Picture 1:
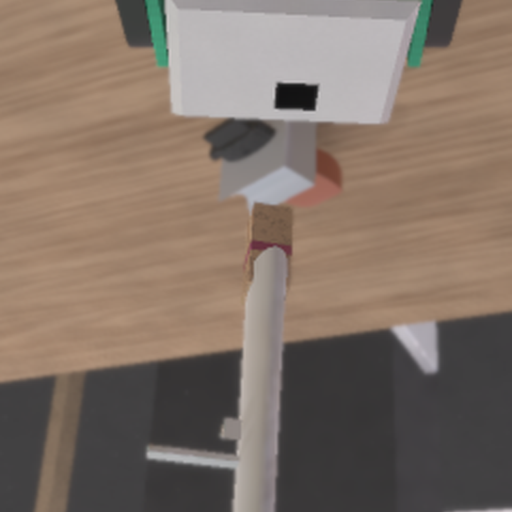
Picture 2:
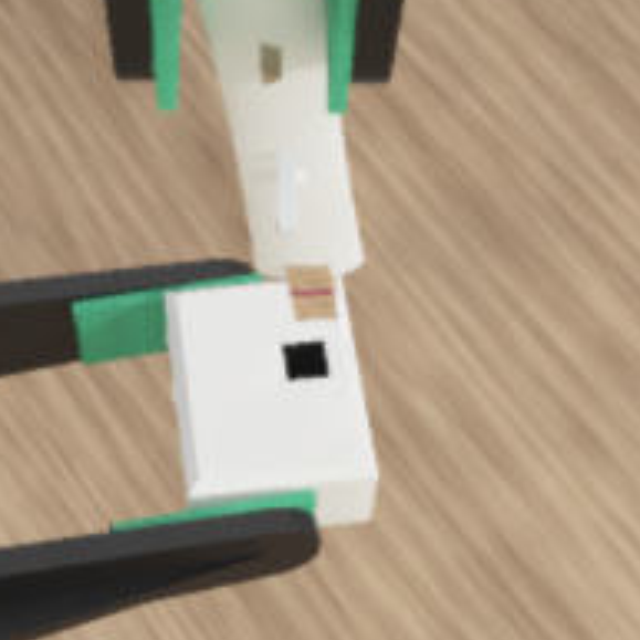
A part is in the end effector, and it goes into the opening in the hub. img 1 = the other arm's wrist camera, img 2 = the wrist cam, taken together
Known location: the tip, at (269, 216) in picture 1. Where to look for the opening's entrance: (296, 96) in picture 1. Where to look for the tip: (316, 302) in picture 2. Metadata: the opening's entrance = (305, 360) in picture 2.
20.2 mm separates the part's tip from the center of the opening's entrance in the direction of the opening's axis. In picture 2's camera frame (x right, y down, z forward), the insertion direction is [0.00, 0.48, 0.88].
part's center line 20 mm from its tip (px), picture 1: (262, 344)
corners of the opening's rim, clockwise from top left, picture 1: (276, 82), (318, 84), (314, 110), (274, 108)
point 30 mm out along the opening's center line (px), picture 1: (297, 282)
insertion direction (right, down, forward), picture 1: [0.00, -0.88, 0.48]
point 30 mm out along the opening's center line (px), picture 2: (315, 233)
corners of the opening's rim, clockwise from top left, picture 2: (281, 344), (323, 340), (330, 376), (287, 381)
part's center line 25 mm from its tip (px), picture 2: (296, 191)
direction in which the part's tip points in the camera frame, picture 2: [0.14, 0.42, 0.90]
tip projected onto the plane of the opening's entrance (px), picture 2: (309, 382)
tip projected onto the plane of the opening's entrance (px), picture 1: (271, 95)

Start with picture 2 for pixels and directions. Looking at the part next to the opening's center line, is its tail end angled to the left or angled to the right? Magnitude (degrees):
7.4 degrees left

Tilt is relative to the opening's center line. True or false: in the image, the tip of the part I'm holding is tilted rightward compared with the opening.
True

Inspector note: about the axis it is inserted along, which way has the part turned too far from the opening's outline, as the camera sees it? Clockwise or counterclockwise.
clockwise

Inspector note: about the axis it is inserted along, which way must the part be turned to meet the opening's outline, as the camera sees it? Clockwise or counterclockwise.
counterclockwise

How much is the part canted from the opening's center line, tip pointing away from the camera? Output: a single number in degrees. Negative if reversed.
4.1

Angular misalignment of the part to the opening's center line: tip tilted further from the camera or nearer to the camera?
further

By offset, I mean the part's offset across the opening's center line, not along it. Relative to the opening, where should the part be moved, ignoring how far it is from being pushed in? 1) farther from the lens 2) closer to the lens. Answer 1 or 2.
1

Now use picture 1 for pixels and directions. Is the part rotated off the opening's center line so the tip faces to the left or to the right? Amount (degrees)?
1.9 degrees right
